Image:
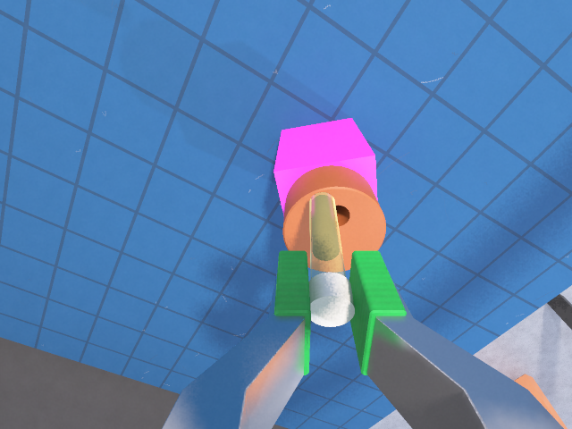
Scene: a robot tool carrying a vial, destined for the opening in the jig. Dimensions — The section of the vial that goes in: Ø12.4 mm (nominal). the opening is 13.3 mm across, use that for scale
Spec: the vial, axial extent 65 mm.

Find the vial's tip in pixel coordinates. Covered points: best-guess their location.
(322, 202)
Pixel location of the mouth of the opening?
(337, 216)
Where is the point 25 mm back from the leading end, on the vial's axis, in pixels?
(324, 233)
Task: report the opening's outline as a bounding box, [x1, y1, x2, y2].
[325, 205, 350, 226]
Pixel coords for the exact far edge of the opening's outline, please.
(339, 226)
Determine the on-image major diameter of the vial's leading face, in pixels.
23
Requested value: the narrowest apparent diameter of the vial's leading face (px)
19
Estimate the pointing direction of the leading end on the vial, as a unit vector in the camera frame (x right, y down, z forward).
[0.03, -0.55, 0.83]
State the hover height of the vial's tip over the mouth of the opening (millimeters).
8.8
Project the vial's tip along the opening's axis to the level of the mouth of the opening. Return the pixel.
(321, 193)
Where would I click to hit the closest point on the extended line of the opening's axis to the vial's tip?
(339, 225)
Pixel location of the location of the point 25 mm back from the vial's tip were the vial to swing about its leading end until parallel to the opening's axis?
(325, 230)
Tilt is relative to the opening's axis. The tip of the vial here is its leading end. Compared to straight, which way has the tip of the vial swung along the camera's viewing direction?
Toward the camera
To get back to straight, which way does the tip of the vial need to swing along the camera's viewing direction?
Away from the camera
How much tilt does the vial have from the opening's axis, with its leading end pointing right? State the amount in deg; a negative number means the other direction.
2
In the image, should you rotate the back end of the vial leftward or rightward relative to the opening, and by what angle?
Rightward, 2°
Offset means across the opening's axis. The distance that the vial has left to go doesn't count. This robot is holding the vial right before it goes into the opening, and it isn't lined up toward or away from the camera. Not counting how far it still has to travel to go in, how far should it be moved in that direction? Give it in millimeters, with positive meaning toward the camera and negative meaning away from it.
-14.8 mm
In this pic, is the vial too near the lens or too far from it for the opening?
Too near
